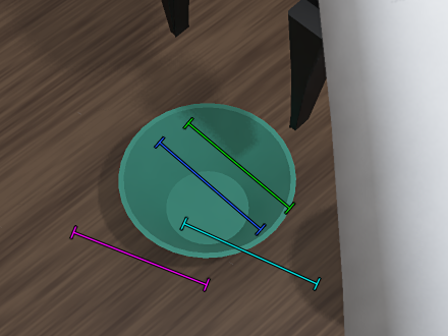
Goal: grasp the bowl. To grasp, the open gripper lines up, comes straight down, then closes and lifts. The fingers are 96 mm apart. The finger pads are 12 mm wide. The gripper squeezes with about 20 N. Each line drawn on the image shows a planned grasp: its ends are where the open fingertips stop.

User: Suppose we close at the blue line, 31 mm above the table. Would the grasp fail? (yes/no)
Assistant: yes
